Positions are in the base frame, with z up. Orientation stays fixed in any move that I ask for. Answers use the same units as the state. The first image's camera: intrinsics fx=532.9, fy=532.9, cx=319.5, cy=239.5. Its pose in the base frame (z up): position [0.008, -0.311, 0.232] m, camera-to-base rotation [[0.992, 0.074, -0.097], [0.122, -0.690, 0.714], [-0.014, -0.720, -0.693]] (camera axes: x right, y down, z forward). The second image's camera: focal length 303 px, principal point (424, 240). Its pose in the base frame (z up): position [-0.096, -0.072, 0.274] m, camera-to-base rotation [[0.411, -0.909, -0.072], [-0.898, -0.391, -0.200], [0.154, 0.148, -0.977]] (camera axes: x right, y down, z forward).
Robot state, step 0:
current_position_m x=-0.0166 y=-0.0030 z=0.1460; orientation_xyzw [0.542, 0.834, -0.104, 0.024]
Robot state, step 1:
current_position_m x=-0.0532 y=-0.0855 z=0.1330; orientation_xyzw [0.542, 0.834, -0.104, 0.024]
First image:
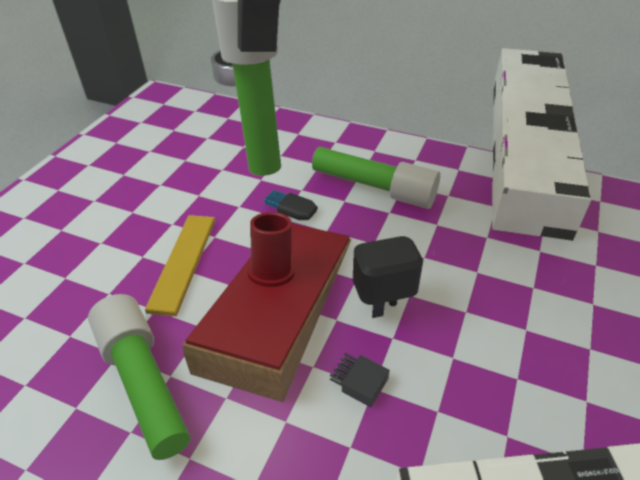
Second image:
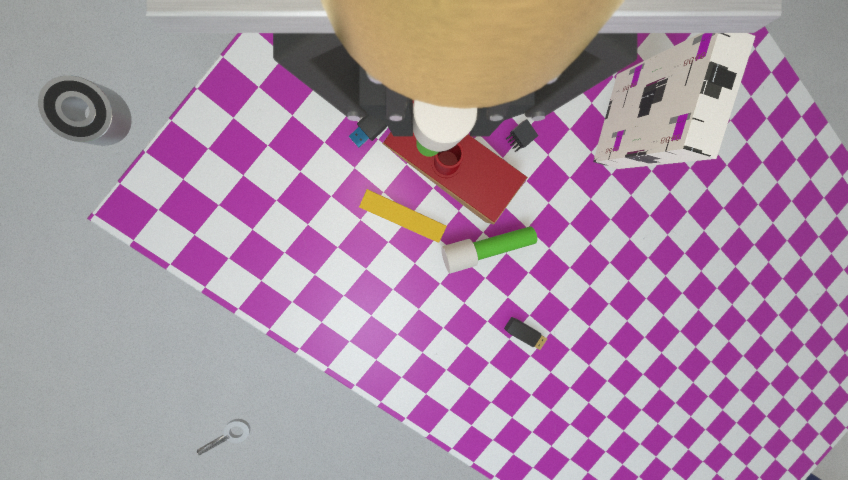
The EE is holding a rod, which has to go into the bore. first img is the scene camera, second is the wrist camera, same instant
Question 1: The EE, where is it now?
x=-0.0532 y=-0.0855 z=0.1330
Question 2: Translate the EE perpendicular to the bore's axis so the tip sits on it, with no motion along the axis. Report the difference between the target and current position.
x=0.0059 y=-0.0141 z=0.0026
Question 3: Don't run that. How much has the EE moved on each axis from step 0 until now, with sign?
x=-0.0366 y=-0.0825 z=-0.0130
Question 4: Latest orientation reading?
[0.542, 0.834, -0.104, 0.024]
